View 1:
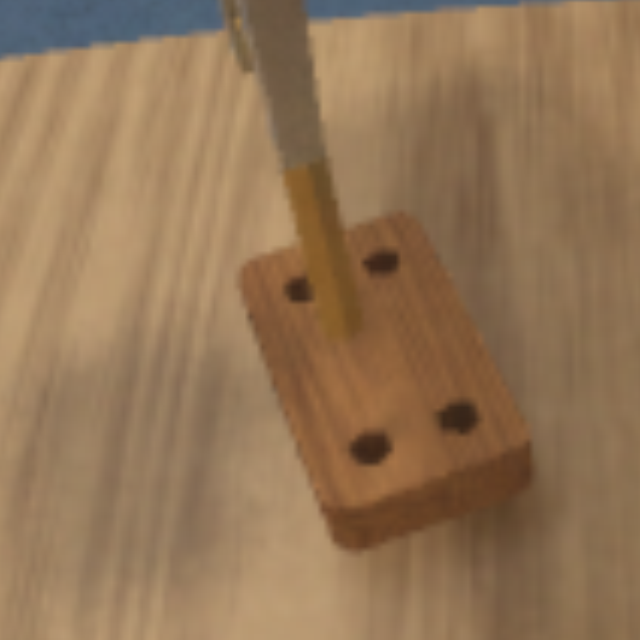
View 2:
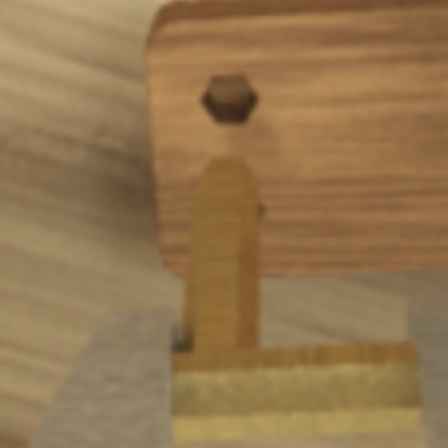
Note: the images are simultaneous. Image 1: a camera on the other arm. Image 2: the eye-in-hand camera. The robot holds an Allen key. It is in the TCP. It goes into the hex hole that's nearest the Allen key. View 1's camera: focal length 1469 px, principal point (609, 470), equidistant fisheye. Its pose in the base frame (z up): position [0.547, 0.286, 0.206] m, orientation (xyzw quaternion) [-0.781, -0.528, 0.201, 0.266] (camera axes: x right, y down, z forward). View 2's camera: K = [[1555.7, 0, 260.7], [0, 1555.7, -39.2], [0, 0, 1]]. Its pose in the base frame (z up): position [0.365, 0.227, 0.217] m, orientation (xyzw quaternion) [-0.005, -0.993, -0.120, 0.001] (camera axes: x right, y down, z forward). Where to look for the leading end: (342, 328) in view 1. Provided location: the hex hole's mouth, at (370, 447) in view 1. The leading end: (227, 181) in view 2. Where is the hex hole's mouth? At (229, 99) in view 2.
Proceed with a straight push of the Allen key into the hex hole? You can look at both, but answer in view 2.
Yes. It's lined up and straight, so guide it straight in.
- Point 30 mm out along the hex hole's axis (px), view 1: (343, 334)
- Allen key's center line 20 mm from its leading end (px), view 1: (321, 240)
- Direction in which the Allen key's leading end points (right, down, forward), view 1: [0.04, 0.63, 0.78]
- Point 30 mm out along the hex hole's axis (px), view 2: (225, 176)
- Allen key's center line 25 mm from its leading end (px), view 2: (223, 265)
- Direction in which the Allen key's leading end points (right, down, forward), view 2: [0.00, -0.23, 0.97]
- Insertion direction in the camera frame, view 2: [0.00, -0.24, 0.97]
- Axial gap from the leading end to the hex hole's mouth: 31.2 mm
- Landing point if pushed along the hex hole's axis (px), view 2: (231, 100)
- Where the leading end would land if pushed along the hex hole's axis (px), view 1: (371, 446)

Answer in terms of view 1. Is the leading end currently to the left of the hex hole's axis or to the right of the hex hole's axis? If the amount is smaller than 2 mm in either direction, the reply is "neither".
neither
